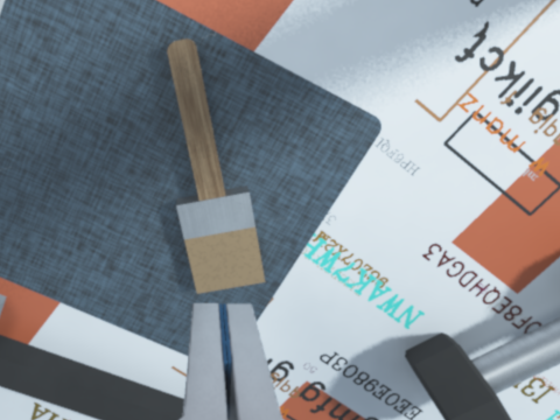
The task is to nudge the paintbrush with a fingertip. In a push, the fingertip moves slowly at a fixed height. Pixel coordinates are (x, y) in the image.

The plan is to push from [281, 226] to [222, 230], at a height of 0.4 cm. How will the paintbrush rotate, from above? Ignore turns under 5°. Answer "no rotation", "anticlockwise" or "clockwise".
clockwise

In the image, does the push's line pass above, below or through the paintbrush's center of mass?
Below it

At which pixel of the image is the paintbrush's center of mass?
[212, 197]

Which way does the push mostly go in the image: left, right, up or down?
left
